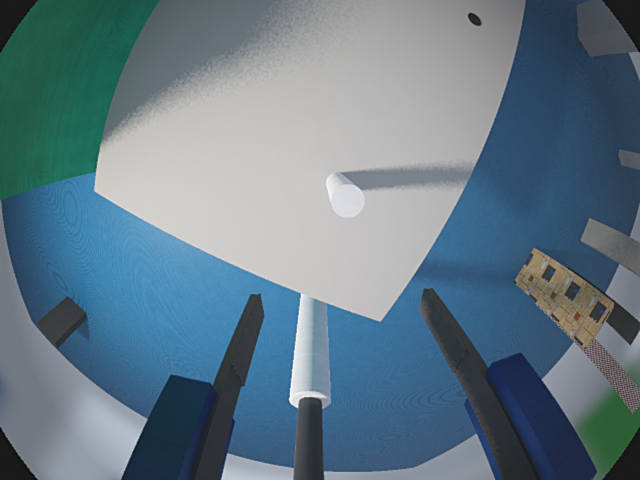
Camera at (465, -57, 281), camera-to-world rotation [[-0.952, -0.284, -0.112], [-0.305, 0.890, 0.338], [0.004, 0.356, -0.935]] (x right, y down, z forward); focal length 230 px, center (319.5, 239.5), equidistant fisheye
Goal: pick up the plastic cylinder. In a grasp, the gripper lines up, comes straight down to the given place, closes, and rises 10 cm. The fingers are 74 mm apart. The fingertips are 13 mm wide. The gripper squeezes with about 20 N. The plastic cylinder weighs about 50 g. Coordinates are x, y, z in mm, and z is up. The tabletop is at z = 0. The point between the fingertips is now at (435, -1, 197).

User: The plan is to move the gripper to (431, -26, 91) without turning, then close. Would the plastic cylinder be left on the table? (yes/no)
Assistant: no

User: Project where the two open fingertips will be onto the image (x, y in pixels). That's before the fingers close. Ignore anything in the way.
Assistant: (302, 204) and (388, 203)
